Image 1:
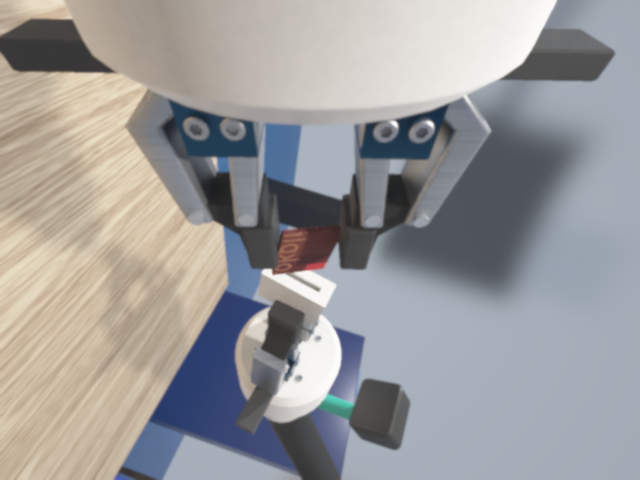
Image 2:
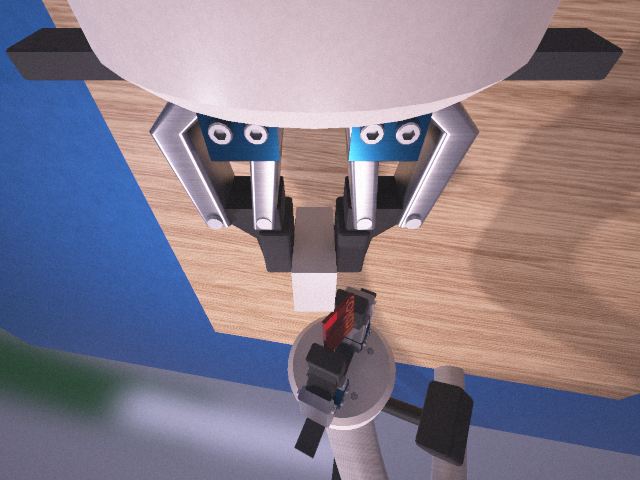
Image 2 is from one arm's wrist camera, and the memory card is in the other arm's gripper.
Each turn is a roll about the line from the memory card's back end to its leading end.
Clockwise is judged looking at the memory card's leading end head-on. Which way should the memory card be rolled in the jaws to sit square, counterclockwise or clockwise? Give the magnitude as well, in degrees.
counterclockwise, 15°

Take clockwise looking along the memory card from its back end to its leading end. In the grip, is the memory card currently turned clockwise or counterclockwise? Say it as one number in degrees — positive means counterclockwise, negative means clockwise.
15

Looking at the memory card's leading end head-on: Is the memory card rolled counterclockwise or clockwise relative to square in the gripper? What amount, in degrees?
clockwise, 15°

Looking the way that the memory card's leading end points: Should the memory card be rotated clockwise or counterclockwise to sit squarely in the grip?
clockwise
